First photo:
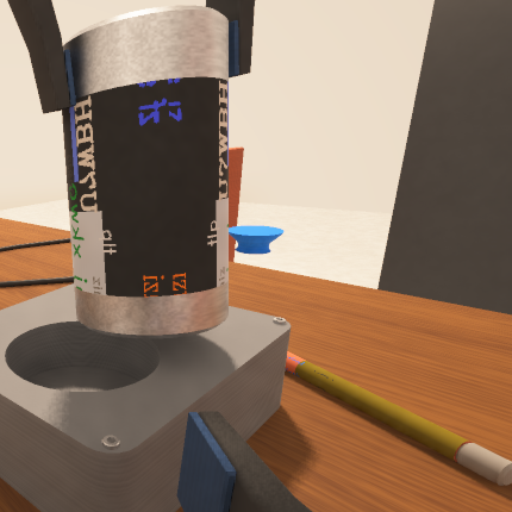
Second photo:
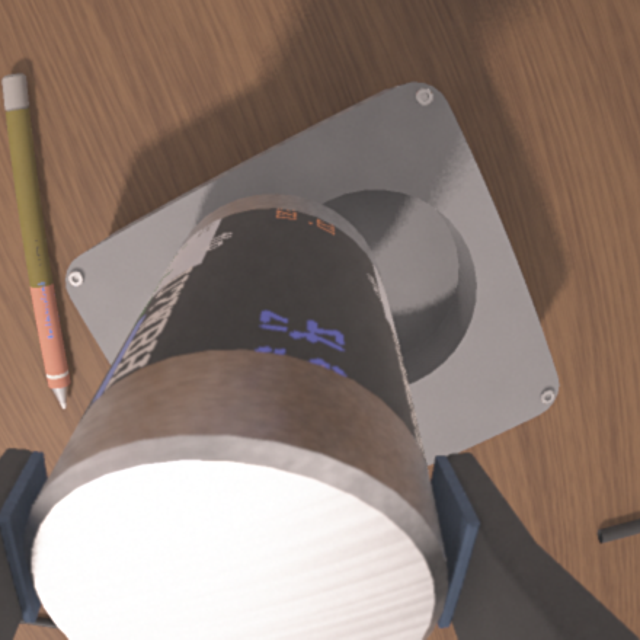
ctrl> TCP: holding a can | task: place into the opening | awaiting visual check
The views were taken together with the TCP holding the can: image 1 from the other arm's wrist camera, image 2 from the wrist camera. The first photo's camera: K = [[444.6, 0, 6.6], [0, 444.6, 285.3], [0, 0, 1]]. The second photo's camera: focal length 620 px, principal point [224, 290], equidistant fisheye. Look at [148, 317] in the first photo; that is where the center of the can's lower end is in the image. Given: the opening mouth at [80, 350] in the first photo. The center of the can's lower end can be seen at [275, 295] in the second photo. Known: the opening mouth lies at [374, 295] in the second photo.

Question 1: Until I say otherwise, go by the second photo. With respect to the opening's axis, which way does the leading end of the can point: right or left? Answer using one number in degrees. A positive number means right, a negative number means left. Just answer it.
+0.7

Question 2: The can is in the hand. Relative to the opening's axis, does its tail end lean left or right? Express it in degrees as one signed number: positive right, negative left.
-0.7

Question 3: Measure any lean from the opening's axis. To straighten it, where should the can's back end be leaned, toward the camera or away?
It should be leaned toward the camera.

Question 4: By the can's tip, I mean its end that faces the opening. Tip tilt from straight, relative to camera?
6.9° toward the camera.

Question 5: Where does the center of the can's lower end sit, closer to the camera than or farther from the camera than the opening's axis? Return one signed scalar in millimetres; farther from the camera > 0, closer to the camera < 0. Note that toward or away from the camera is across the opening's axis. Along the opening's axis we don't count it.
-6

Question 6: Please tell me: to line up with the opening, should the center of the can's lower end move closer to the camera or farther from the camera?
farther

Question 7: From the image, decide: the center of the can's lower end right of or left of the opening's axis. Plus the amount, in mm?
27 mm left
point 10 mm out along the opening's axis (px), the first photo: [79, 328]
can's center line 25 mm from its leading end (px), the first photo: [146, 255]
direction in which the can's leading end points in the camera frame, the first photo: [0.10, 0.98, 0.20]
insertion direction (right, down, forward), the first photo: [0.07, 0.95, 0.31]
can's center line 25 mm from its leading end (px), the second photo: [269, 338]
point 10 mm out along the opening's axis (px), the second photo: [377, 306]
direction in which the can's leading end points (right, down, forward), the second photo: [0.13, -0.40, 0.91]
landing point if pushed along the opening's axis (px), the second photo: [277, 283]
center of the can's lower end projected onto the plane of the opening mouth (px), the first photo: [148, 343]

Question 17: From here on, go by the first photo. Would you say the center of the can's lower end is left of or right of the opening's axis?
right

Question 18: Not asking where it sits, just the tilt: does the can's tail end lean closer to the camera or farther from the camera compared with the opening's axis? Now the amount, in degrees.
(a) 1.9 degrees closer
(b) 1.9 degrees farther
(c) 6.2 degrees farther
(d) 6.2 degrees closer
c

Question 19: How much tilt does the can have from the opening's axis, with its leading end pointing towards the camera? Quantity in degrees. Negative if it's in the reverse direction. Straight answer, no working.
+6.2
